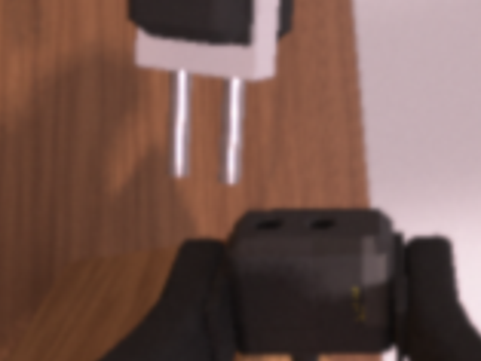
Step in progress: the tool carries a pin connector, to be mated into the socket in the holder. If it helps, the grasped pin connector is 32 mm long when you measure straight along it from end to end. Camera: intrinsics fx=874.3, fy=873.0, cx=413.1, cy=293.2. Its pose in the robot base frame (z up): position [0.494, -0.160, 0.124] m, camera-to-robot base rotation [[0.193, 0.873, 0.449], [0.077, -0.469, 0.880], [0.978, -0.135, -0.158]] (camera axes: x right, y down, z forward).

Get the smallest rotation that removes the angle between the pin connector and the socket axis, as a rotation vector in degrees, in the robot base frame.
[2, -6, 11]
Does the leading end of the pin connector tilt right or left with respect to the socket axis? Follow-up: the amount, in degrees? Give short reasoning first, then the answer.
Leading end at (202, 178)
10 mm back along its center line: (205, 110)
If it were straight, that would be at (194, 112)
The difference has a component of 10.7 px right
At about 7.1 px/mm, that's 10.7 / 7.1 = 1.5 mm
Its back end leans asin(1.5 / 10) = 9° that way, so its leading end points left
Answer: 9 degrees left
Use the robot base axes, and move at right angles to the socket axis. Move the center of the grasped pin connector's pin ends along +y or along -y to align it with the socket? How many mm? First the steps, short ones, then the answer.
Move right ≈ 12.9 mm, along [0.18, 0.27, 0.94]
Move to the far side ≈ -5.2 mm, along [-0.07, 0.96, -0.27]
y: 12.9 × 0.27 + -5.2 × 0.96 = -1.5 mm
Answer: 1.5 mm -y
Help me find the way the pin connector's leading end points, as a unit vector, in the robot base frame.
[0.94, -0.18, -0.29]
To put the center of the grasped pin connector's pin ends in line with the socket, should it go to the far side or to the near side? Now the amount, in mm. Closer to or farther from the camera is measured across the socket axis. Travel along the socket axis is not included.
5.2 mm to the near side
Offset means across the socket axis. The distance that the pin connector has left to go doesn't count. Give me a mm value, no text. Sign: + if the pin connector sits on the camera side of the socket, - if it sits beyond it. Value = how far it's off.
-5.2
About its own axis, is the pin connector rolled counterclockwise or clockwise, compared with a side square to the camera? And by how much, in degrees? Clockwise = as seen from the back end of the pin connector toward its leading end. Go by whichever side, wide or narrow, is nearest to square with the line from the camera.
21 degrees clockwise
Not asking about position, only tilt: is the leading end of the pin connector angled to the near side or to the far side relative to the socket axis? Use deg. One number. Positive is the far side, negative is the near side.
-9
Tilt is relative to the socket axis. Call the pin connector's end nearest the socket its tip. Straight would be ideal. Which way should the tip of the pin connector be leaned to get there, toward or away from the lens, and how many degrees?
Away from the lens, 9°
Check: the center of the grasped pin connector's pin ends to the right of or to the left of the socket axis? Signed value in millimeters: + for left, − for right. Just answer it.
12.9
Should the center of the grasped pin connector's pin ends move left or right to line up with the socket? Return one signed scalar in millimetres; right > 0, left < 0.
12.9
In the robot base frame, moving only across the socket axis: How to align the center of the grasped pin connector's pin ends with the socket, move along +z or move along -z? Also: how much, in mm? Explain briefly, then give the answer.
Move right ≈ 12.9 mm, along [0.18, 0.27, 0.94]
Move to the far side ≈ -5.2 mm, along [-0.07, 0.96, -0.27]
z: 12.9 × 0.94 + -5.2 × -0.27 = 13.5 mm
Answer: 13.5 mm +z
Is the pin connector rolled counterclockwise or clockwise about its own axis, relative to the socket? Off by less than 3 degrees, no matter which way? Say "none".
clockwise
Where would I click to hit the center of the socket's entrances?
(295, 222)
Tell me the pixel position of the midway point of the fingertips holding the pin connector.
(216, 39)
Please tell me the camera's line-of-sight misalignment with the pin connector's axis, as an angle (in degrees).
78
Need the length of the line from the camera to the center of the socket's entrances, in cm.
13.2 cm
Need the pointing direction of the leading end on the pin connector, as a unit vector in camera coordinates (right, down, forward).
[-0.11, 0.94, 0.31]
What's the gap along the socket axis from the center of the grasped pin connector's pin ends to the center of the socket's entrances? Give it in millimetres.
6.2 mm
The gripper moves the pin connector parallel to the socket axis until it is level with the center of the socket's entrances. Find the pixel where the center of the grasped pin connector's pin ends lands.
(207, 215)
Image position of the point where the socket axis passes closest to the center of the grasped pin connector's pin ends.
(292, 184)
